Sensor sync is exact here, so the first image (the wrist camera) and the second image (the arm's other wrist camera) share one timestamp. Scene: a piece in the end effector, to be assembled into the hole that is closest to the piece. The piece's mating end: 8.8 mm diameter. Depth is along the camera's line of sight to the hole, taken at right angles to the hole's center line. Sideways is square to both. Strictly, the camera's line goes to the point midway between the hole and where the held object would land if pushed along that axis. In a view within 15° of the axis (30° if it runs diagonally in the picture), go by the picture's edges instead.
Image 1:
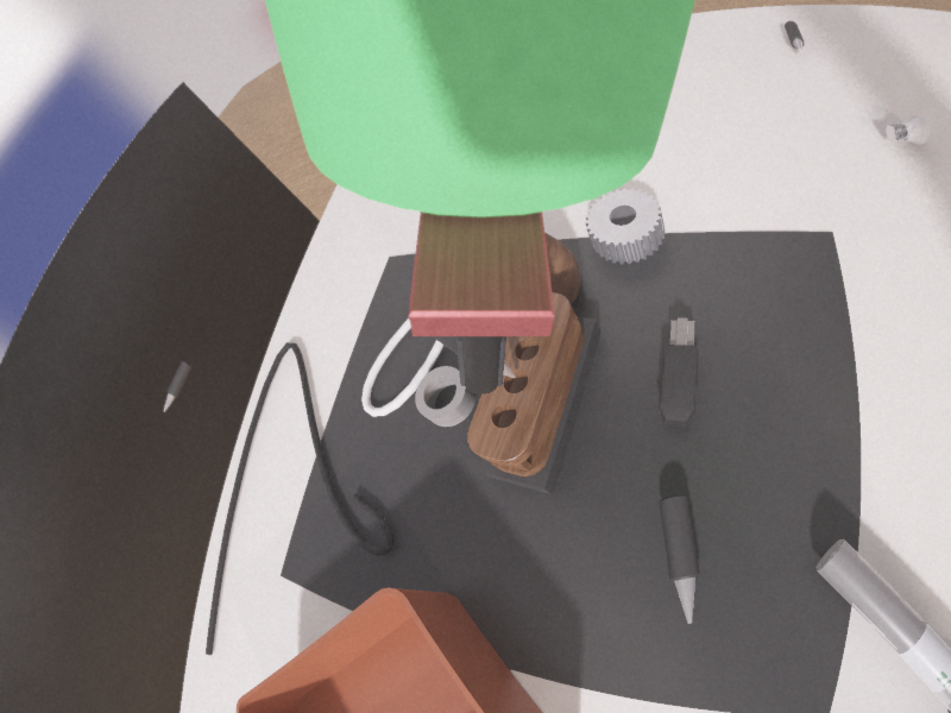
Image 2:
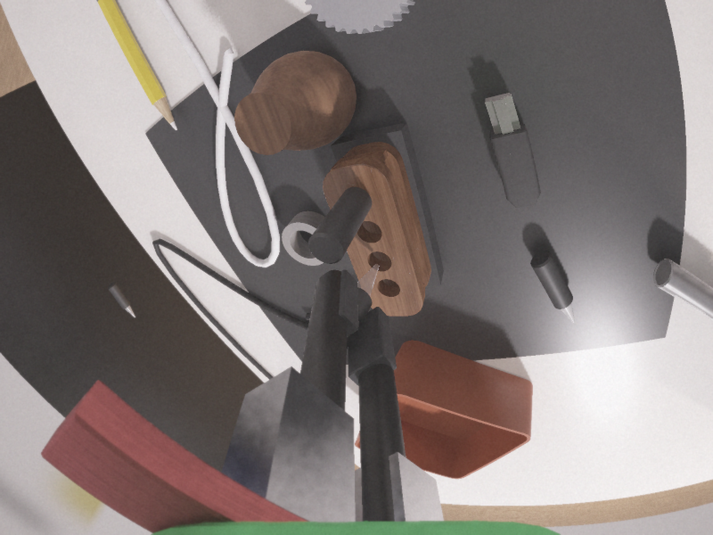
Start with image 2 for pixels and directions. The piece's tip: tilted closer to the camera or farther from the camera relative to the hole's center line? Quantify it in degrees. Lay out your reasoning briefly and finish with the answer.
If it were straight, the piece would be seen about 42° from end-on
It's seen about 50° from end-on
Its rear end leans 50 - 42 = 8° farther from the camera, so its tip points closer to the camera
=> Closer, 8°

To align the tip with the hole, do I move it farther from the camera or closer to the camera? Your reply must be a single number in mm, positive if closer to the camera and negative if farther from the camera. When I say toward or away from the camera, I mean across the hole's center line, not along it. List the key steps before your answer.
Image 2: tip at (377, 265), hole at (379, 261)
Image 1: tip at (513, 376), hole at (515, 381)
Let g be the gap along the axis, d the offset away from image 2's camera, and s the offset to the right in image 2
s ≈ -0.2 mm
In image 2 it looks 1.9 mm out along the axis: 0.66 g + 0.75 d = 1.9
In image 1 it looks 0.8 mm across the axis (right is positive): -1.0 d = 0.8
Solving: g = 3.8 mm, d = -0.8 mm
=> -0.8
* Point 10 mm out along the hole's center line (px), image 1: (507, 371)
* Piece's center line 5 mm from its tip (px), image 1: (507, 371)
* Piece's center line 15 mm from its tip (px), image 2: (362, 289)
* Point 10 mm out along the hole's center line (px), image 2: (373, 275)
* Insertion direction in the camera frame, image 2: [0.31, -0.62, 0.72]
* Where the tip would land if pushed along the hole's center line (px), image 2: (379, 260)
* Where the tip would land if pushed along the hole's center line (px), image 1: (516, 379)
